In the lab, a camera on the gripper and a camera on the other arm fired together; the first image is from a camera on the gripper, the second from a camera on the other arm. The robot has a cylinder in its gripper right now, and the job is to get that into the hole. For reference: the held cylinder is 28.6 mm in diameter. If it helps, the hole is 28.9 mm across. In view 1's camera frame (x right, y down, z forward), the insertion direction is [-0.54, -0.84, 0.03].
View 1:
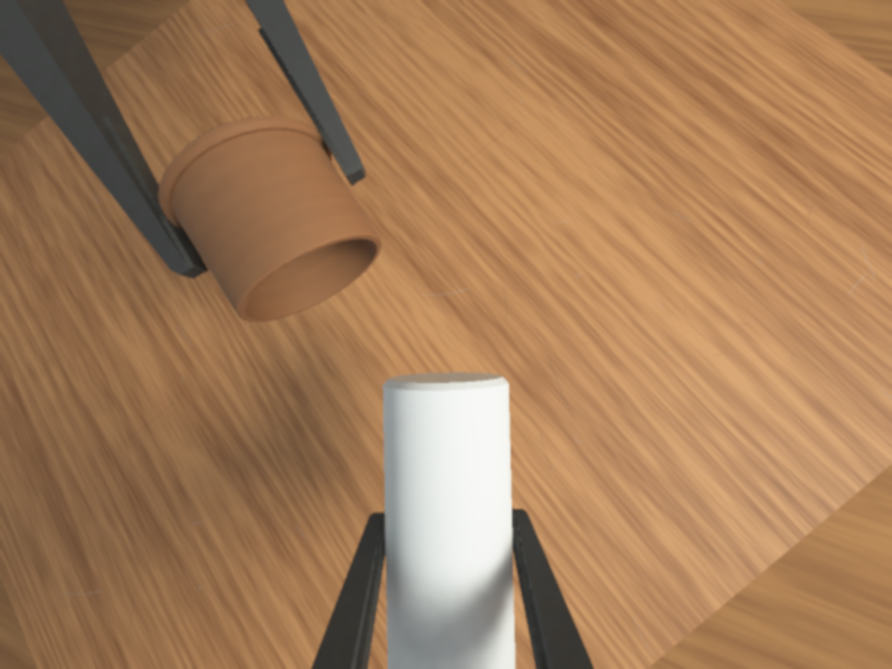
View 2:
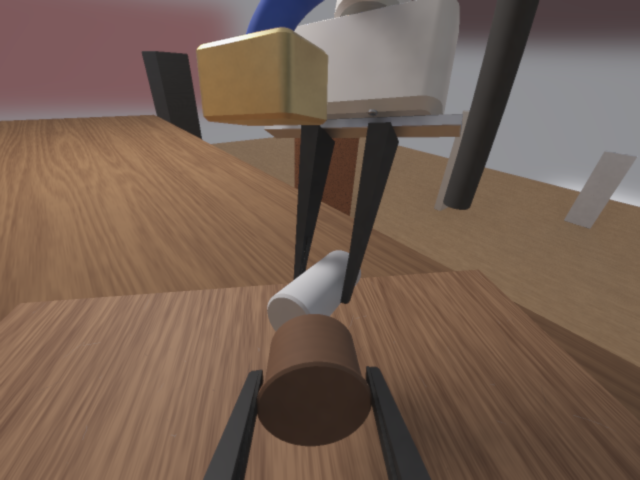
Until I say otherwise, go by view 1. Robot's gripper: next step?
Swing the cylinder's tail end 31° to the right and 5° toward the viewer, pivoting on its leading end. Shift the cylinder 12.4 mm to the left and 9.4 mm toward the viewer. Then push it straight in.
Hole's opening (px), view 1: [316, 281]
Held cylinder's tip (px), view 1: [445, 377]
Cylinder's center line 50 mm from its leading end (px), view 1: [450, 596]
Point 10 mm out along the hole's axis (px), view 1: [342, 322]
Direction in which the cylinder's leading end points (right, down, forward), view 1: [-0.02, -1.00, 0.02]
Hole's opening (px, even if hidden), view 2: [312, 347]
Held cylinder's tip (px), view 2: [288, 320]
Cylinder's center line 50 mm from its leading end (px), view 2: [331, 279]
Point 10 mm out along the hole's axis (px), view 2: [311, 330]
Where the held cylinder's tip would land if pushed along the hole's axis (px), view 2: [284, 370]
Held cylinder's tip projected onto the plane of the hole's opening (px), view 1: [373, 263]
